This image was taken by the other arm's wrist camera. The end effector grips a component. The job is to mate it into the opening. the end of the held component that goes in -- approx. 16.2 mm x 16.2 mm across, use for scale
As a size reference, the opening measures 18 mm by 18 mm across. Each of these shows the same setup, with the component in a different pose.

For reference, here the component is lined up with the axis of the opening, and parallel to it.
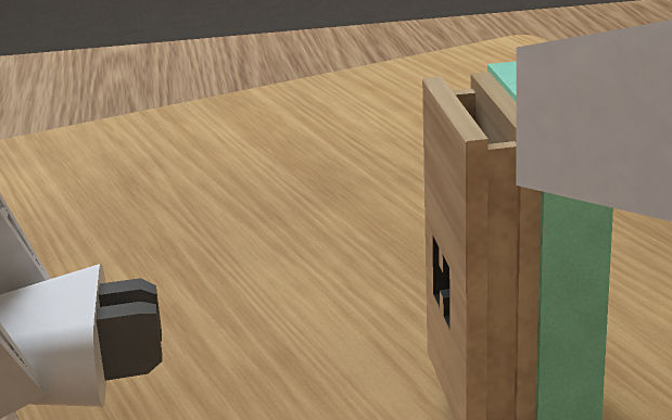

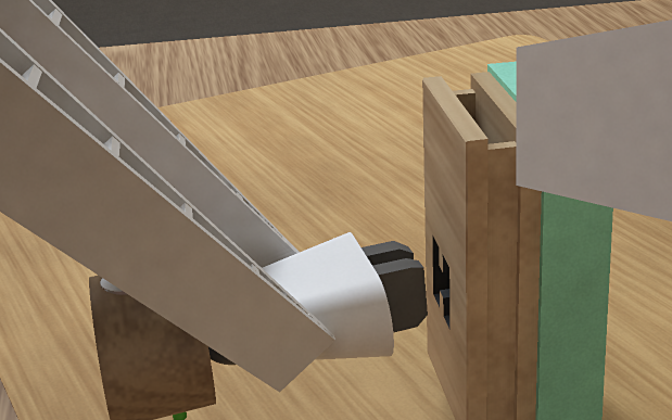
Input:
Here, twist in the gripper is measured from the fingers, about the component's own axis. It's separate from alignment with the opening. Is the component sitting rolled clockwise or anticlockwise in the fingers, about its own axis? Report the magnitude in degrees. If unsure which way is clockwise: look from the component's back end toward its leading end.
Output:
0 degrees
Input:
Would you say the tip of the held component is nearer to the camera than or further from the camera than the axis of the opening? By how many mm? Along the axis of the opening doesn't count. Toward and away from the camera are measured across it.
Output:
Nearer, 4 mm
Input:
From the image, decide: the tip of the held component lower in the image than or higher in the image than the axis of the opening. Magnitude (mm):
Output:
Higher, 1 mm
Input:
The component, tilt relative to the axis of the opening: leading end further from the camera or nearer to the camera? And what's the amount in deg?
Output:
Further, 3 degrees
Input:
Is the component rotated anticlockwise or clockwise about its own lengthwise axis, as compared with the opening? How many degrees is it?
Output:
Anticlockwise, 3 degrees
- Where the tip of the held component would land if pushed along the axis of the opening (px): x=443, y=276

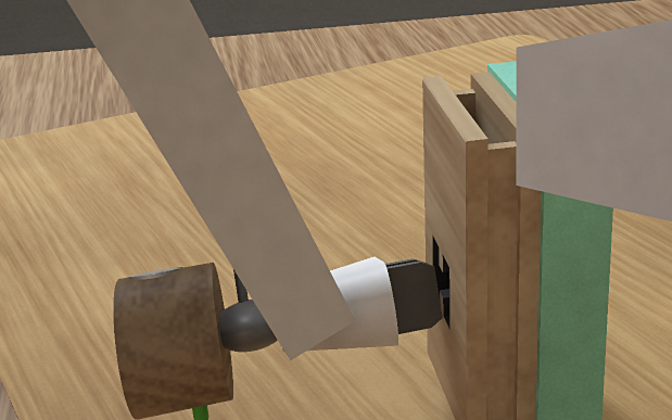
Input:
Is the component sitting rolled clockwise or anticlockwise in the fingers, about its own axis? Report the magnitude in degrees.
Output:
0 degrees
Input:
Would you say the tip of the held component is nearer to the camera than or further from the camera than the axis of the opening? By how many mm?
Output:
Further, 1 mm
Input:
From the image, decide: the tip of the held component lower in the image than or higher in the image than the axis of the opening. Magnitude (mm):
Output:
Lower, 2 mm
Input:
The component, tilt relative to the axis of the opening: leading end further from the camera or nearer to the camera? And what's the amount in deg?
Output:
Nearer, 4 degrees
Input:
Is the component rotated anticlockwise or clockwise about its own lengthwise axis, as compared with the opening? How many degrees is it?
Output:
Anticlockwise, 26 degrees
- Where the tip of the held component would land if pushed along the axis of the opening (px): x=441, y=288

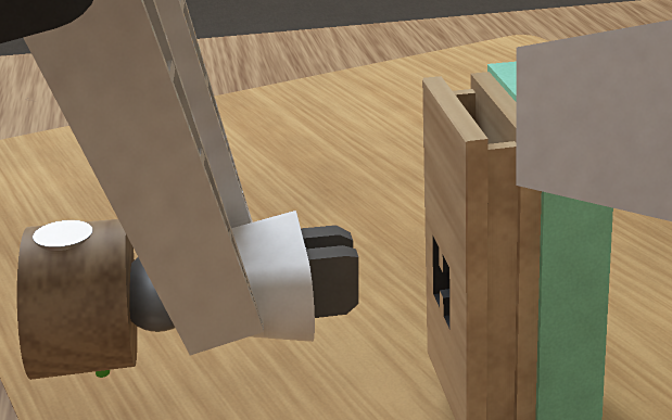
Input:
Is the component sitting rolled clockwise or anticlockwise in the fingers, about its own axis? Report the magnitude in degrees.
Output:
0 degrees
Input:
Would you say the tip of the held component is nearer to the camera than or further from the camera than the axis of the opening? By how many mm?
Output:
0 mm
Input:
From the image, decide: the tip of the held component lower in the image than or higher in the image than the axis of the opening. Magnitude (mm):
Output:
Higher, 7 mm
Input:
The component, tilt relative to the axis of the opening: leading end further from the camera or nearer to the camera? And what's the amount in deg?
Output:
Further, 1 degree
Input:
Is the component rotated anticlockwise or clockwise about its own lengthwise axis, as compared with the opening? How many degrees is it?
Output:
0 degrees
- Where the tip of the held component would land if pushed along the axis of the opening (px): x=437, y=256

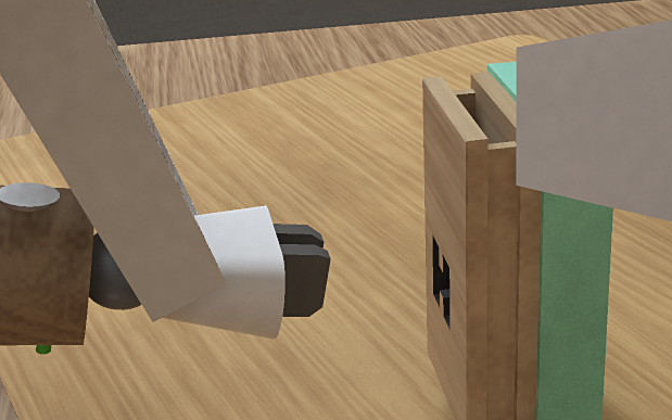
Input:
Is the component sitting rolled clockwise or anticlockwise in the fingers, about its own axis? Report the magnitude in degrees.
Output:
Clockwise, 18 degrees
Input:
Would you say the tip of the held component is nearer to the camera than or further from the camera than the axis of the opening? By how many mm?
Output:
Nearer, 6 mm
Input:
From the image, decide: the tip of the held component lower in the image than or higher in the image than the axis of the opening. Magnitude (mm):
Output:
Higher, 7 mm
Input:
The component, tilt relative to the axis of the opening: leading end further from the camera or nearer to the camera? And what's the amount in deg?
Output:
Further, 8 degrees
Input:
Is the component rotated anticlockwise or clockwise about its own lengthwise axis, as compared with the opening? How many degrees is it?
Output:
Anticlockwise, 1 degree
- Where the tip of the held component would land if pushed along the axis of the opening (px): x=441, y=253

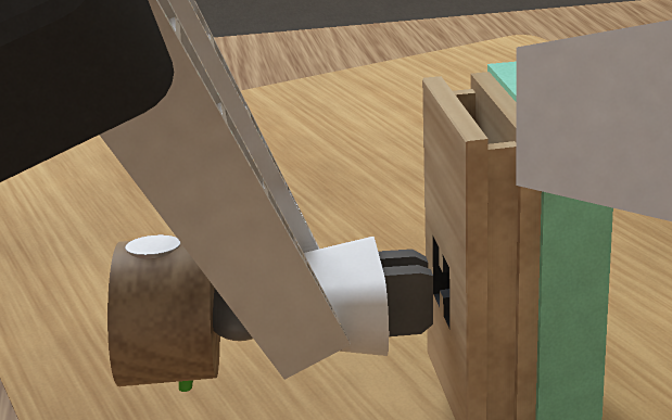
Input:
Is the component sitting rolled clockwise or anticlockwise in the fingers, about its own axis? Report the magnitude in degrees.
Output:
Anticlockwise, 7 degrees
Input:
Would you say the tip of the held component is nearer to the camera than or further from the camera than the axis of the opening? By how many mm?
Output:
Further, 1 mm
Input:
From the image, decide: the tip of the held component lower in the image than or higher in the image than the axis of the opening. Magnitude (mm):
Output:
Lower, 2 mm
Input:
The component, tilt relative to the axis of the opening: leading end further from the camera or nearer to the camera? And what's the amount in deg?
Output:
Nearer, 4 degrees
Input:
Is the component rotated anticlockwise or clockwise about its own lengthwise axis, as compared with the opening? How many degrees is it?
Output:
Anticlockwise, 7 degrees
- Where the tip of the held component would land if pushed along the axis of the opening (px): x=441, y=288
